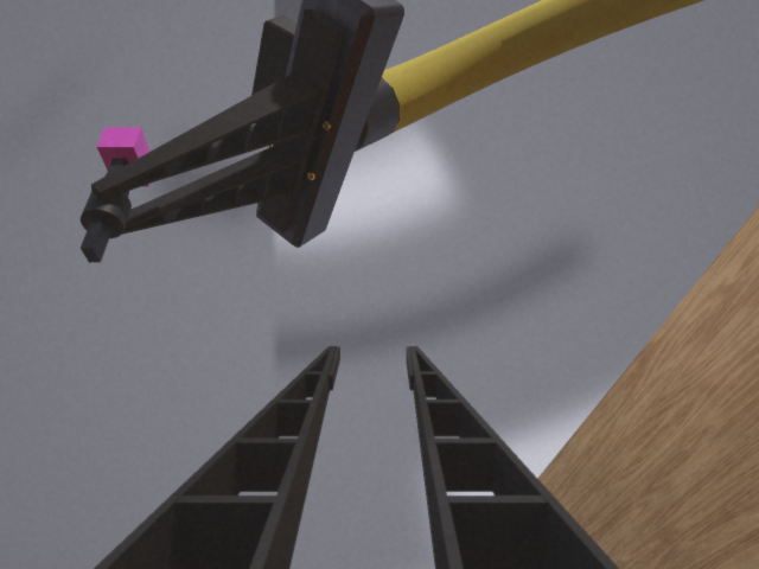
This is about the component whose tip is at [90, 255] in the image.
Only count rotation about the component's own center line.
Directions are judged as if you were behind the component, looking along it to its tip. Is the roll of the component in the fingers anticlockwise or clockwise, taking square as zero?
Clockwise
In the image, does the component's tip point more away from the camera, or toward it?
Toward
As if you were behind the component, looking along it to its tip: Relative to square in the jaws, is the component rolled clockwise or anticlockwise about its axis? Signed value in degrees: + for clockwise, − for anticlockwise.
16
